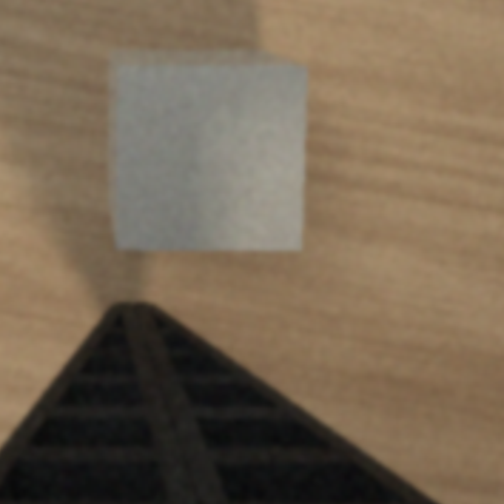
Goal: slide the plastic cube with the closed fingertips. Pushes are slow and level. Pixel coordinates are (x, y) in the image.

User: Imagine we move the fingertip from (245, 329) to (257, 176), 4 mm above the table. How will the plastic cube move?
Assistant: It slides, and turns counterclockwise by about 20° (seen from above).
